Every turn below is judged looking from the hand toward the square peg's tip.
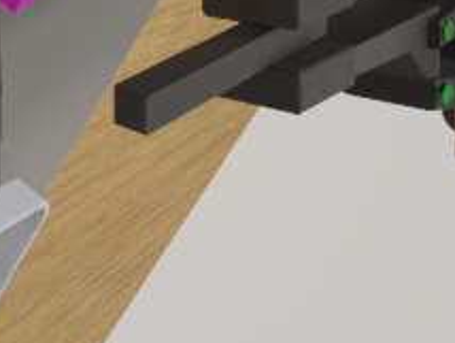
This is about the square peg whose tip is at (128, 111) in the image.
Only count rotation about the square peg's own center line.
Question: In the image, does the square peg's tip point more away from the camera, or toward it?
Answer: Toward
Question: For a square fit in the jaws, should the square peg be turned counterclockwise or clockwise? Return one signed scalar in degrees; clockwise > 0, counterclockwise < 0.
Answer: 6
